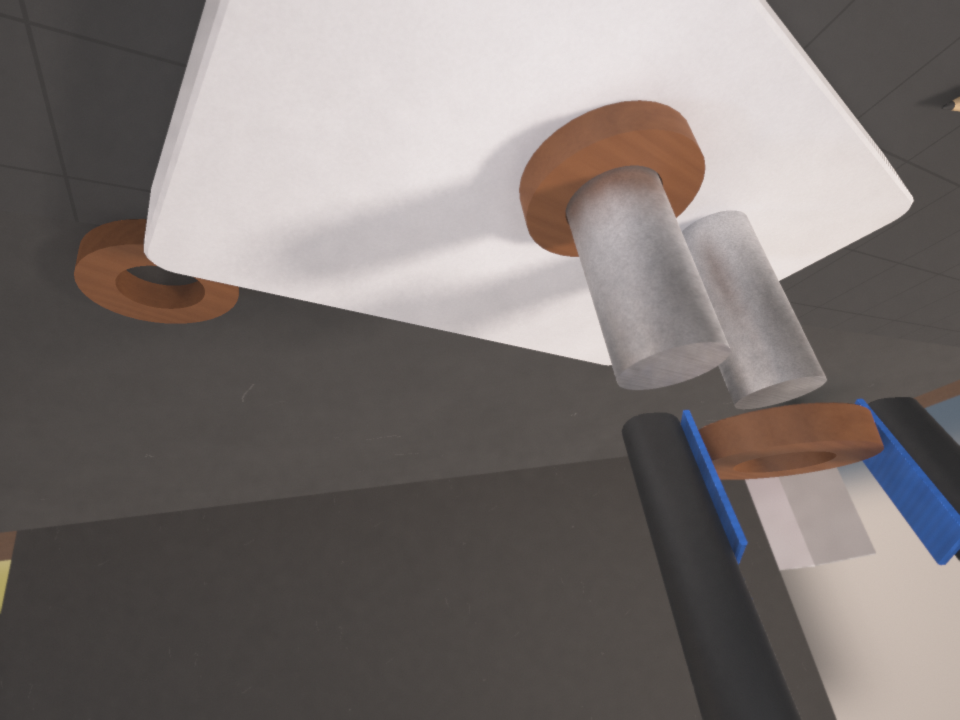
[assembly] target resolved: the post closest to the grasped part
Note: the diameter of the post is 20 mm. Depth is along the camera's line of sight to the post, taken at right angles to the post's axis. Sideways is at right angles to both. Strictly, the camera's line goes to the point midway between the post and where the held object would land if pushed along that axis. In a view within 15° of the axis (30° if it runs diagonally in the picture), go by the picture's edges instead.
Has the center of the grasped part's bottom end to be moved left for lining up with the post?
No
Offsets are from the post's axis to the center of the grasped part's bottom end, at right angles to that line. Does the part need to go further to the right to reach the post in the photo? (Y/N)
Y
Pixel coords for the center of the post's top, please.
(779, 393)
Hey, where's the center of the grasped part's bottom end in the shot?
(773, 429)
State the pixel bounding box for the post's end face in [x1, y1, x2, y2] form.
[734, 376, 826, 409]
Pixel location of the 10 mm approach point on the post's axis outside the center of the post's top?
(797, 434)
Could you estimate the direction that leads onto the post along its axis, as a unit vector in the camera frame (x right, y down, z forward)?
[-0.16, -0.89, 0.42]
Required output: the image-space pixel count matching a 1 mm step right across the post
4.8
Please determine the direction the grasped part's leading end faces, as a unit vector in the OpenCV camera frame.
[-0.04, -0.91, 0.42]
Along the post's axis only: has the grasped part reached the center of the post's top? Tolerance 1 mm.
No
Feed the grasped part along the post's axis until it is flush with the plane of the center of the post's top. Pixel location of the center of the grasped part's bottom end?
(760, 399)
